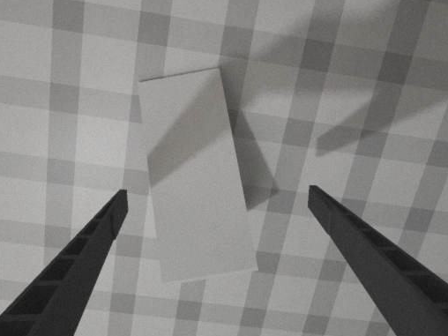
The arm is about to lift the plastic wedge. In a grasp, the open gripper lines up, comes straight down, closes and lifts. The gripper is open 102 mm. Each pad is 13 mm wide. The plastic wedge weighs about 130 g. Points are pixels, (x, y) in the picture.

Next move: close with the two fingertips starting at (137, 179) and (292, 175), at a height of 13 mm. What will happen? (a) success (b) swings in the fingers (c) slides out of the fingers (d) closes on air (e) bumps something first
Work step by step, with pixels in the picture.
Way in: clear.
The fingers overlap it by 22 mm from their tips.
Width at the pads: 54 mm
Once gripped, the pads press on it about 5° from head-on.
Weight: about 130 g
Center of mass: (197, 185), 3 mm horizontally from the middle of where it's gripped
The pads can hold that.
Answer: a
